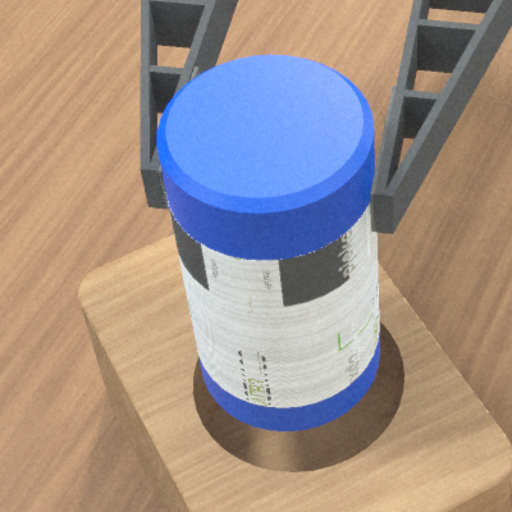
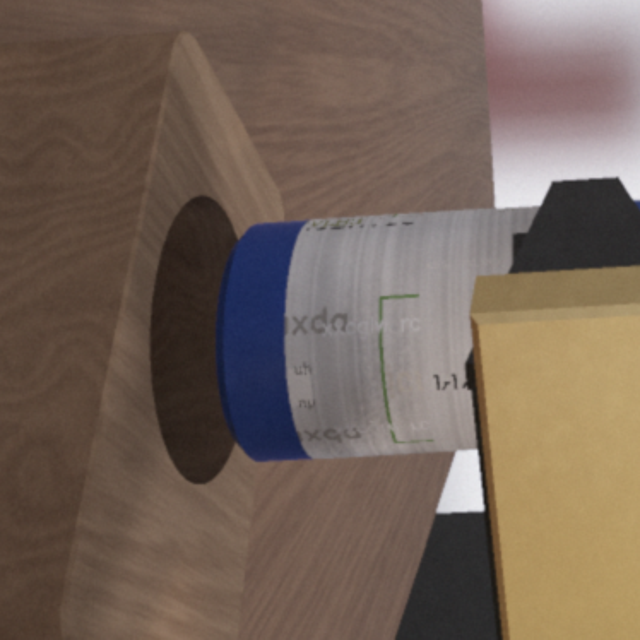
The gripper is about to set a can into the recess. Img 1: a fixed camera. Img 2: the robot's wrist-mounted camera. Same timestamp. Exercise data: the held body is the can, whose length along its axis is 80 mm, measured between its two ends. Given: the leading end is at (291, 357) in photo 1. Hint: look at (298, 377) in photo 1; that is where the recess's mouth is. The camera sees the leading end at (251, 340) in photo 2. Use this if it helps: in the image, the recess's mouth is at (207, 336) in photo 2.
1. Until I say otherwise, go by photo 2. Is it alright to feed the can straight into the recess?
Yes. It's lined up and straight, so guide it straight in.
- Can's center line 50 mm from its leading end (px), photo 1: (275, 222)
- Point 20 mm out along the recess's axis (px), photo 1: (293, 328)
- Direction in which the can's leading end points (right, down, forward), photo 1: [0.02, 0.68, 0.73]
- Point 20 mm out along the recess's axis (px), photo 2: (317, 329)
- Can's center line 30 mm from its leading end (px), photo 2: (417, 330)
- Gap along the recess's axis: 7.9 mm
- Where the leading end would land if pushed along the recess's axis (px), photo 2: (208, 343)
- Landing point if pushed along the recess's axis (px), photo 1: (293, 376)
